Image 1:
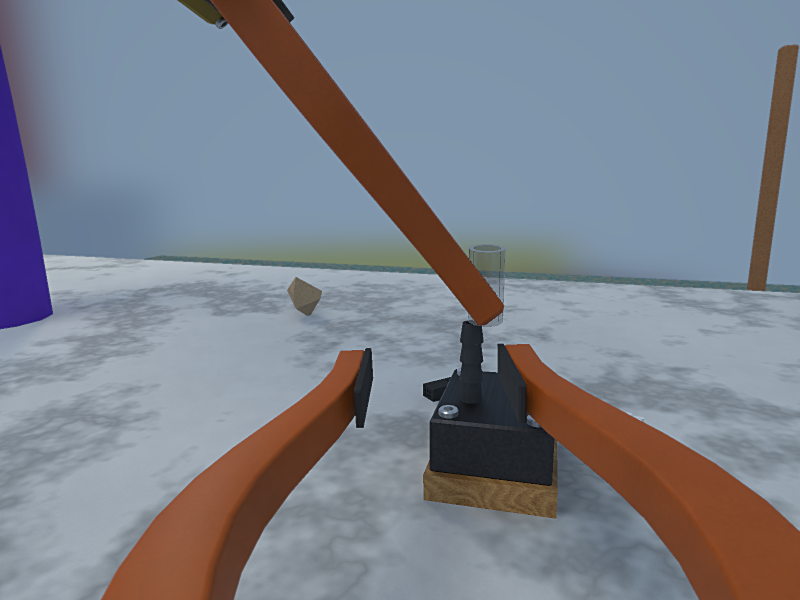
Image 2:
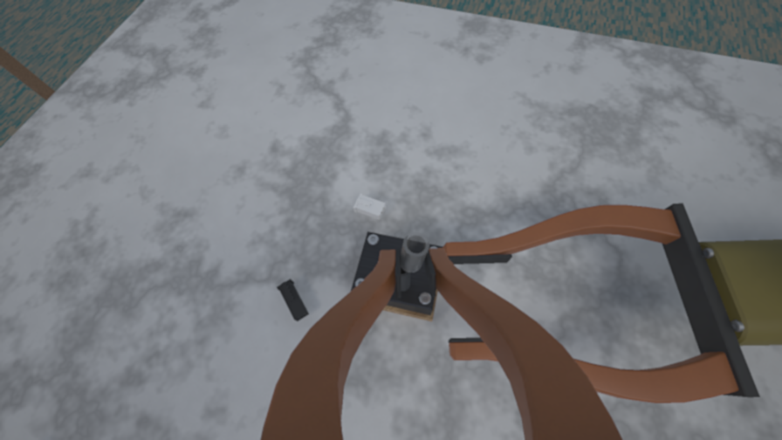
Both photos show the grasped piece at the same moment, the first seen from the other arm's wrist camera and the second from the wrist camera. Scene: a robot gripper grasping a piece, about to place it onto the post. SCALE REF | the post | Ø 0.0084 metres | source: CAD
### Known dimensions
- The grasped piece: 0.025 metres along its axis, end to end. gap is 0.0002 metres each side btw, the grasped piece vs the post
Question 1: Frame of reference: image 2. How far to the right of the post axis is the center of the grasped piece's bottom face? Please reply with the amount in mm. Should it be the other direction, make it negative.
4.4

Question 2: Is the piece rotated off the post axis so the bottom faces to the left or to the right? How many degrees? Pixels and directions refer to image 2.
5 degrees left

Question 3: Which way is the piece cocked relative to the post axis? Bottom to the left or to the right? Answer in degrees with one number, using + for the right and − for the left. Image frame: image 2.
-5

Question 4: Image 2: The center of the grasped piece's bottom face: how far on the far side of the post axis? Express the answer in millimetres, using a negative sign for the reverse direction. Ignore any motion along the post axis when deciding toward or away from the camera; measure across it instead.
4.1

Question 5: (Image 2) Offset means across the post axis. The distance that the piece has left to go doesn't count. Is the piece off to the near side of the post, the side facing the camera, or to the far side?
far
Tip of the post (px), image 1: (472, 322)
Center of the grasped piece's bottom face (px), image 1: (485, 321)
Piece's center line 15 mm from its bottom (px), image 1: (486, 278)
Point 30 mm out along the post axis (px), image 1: (473, 236)
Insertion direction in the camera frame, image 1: [0.02, 0.97, 0.23]
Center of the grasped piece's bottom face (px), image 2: (410, 261)
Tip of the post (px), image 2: (402, 270)
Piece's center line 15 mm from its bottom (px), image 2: (413, 251)
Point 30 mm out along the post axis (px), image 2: (401, 250)
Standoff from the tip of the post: 1.8 mm
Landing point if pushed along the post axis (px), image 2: (410, 262)
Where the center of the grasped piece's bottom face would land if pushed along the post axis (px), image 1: (485, 326)
